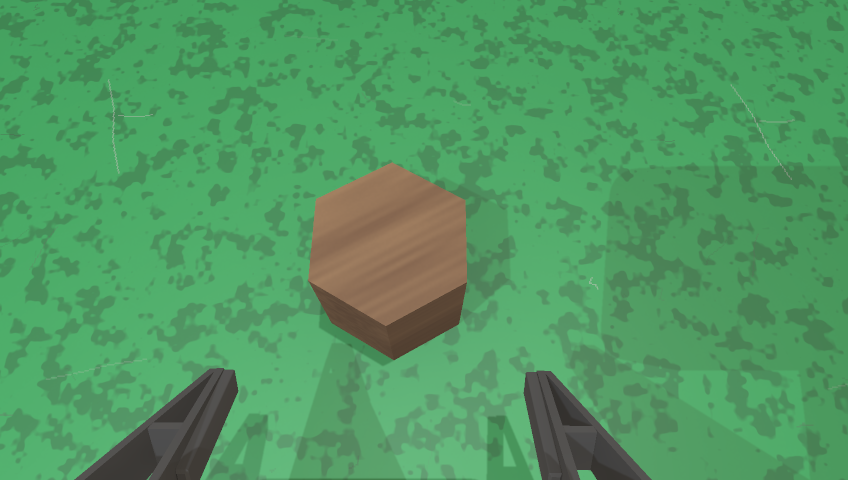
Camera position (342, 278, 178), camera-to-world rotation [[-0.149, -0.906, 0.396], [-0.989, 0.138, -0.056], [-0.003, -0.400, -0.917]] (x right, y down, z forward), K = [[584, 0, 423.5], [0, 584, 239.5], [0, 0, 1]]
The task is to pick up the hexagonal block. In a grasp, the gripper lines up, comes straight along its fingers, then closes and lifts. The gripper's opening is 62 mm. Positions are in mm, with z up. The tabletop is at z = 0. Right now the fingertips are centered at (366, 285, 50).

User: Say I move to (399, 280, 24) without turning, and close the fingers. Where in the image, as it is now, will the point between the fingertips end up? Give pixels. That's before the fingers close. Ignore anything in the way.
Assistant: (389, 277)

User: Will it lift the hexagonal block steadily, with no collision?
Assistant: Yes

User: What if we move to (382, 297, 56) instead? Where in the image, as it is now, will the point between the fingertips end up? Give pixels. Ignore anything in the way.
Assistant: (314, 310)

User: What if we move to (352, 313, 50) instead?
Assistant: (251, 473)

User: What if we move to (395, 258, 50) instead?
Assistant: (478, 243)
